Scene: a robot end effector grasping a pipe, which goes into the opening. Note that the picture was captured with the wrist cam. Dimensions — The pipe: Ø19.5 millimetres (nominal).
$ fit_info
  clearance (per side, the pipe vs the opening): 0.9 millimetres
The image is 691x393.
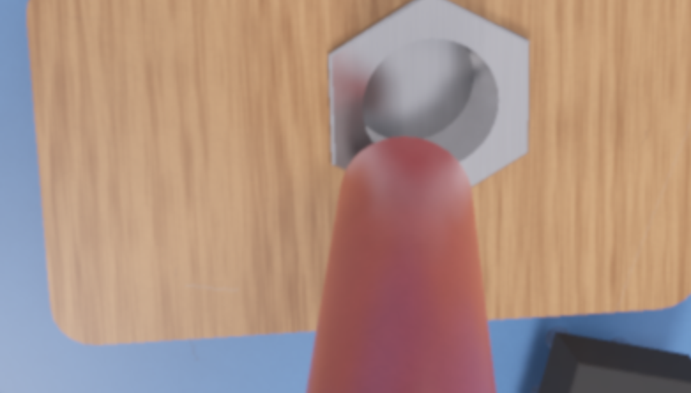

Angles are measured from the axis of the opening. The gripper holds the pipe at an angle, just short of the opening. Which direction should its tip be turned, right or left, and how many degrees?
Left, 12 degrees
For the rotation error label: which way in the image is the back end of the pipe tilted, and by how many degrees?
Left, 12°
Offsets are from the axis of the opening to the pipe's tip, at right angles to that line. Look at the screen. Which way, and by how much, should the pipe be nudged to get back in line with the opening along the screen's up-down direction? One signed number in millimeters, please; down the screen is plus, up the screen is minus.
-11.1 mm
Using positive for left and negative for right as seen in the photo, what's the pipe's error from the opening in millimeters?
+6.0 mm
